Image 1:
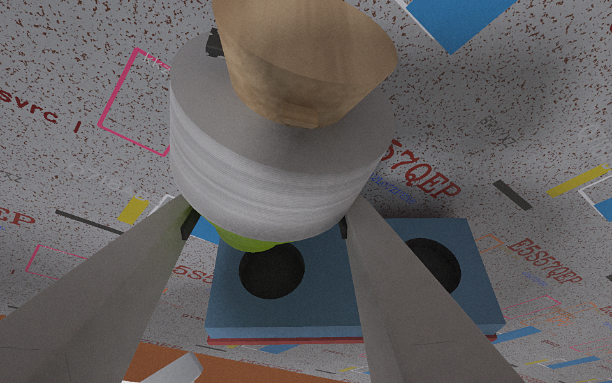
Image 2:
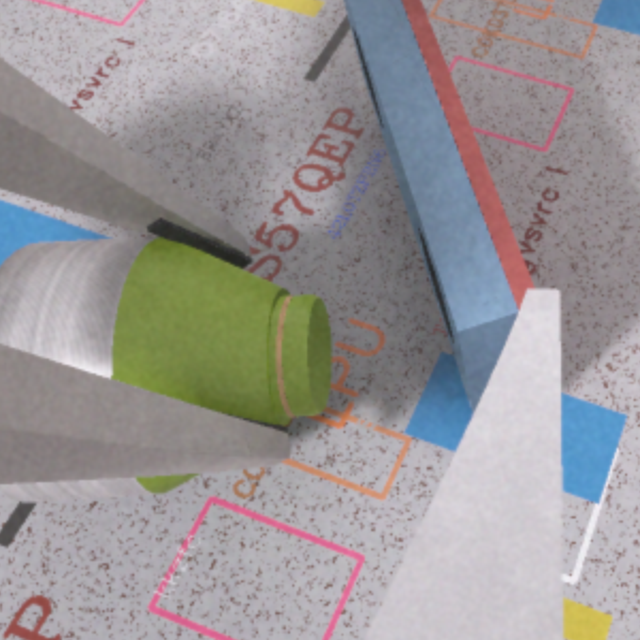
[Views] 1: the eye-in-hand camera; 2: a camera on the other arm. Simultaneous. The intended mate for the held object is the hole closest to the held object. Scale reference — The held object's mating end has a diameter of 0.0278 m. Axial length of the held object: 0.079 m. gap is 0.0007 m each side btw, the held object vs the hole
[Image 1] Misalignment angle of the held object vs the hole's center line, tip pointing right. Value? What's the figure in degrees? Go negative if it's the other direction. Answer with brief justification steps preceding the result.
Tip at x=250, y=221
50 mm back along its center line: x=280, y=123
If it were straight, that would be at x=229, y=117
The difference has a component of 48.5 px right
At about 3.6 px/mm, that's 48.5 / 3.6 = 13.5 mm
Its rear end leans asin(13.5 / 50) = 16° that way, so its tip points left
Final answer: -16

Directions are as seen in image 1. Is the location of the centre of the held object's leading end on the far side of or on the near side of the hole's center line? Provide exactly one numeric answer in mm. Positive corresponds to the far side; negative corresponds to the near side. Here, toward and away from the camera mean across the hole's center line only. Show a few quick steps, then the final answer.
Image 1: tip at x=250, y=221, hole at x=271, y=267
Image 2: tip at x=320, y=353, hole at x=436, y=285
Let g be the gap along the axis, d the offset away from image 1's camera, and s the offset to the right in image 1
s ≈ -5.5 mm
In image 1 it looks 18.3 mm out along the axis: 0.47 g + 0.88 d + 0.03 s = 18.3
In image 2 it looks 29.9 mm out along the axis: 1.0 g + 0.03 d + 0.03 s = 29.9
Solving: g = 29.9 mm, d = 5.0 mm
Final answer: 5.0

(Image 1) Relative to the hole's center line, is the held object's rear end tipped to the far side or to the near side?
Near side

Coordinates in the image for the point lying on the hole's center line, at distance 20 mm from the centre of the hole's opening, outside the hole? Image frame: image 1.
x=268, y=243

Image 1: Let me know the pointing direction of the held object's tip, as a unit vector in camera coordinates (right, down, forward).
[-0.28, 0.62, 0.73]

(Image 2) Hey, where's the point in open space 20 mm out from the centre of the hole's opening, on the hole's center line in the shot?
x=353, y=310

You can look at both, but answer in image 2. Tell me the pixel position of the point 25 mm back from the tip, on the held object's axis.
x=210, y=360

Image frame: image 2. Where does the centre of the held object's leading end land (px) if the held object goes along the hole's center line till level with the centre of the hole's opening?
x=444, y=314

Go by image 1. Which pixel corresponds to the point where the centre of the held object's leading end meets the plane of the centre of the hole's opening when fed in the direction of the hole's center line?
x=258, y=260
